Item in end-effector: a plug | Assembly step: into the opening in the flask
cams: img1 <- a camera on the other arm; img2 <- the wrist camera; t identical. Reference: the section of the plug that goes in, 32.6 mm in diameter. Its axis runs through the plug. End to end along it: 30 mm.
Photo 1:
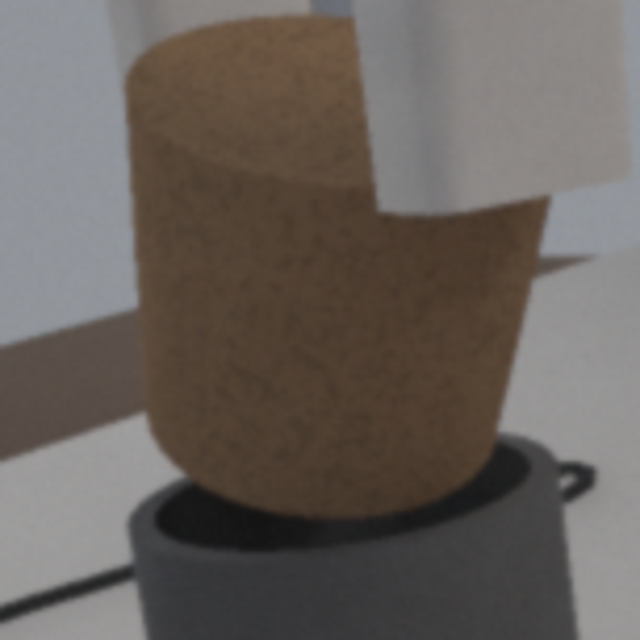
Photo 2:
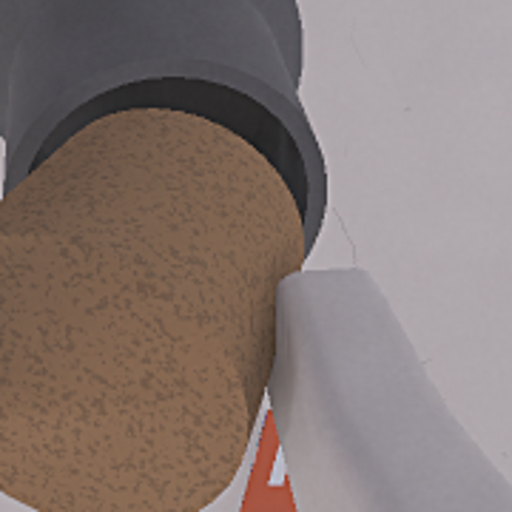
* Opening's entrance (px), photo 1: x=343, y=487
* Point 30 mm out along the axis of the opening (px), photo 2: x=193, y=362
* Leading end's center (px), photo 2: x=170, y=231
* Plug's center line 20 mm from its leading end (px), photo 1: x=340, y=208
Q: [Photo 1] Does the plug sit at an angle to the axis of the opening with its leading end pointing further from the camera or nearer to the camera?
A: Further
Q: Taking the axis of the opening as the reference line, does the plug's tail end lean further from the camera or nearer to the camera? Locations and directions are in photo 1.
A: Nearer
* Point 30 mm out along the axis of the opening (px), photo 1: x=295, y=151
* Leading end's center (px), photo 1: x=323, y=411
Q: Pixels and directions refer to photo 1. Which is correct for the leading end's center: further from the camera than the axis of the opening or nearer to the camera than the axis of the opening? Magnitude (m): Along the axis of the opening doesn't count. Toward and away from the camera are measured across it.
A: 0.0006 m nearer
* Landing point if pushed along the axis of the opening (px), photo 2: x=164, y=198
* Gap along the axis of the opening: 0.0072 m
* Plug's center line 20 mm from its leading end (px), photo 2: x=105, y=332
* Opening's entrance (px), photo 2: x=166, y=205
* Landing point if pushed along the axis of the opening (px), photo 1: x=335, y=490
